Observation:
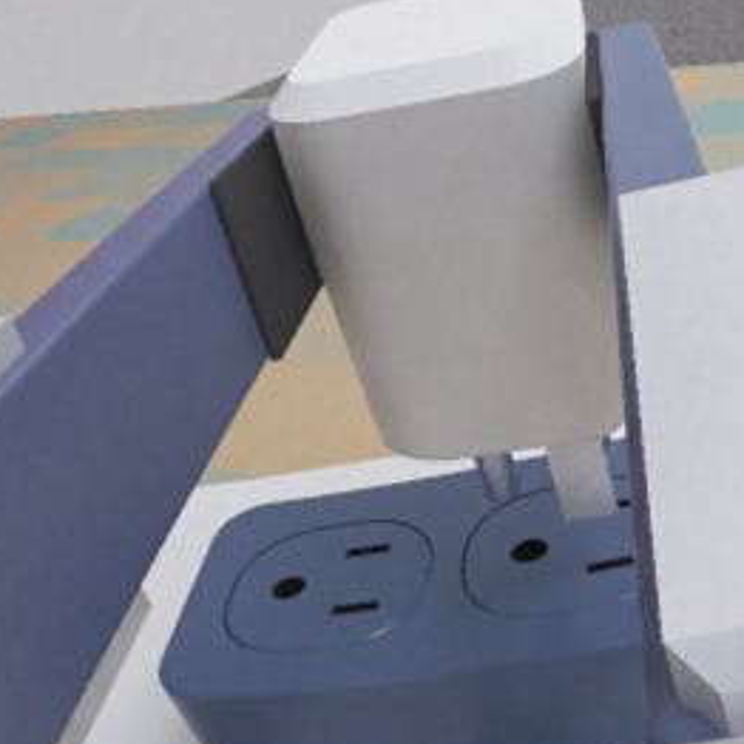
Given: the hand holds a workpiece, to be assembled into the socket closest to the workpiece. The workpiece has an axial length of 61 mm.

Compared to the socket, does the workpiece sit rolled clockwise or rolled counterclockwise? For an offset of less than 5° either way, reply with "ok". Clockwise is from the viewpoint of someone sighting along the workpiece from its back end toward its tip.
ok

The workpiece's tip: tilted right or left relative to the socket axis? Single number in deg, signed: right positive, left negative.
-1

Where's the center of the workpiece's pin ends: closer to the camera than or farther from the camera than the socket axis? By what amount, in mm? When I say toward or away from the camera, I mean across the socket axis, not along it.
Closer, 3 mm

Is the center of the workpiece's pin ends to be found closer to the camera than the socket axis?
Yes

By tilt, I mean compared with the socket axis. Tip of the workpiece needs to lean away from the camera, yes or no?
No

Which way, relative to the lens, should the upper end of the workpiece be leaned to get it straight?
Away from the lens
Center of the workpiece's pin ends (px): [550, 486]
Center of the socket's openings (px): [572, 542]
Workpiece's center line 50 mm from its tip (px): [452, 126]
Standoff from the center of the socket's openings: 12 mm
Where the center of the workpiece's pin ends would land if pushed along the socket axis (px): [572, 554]
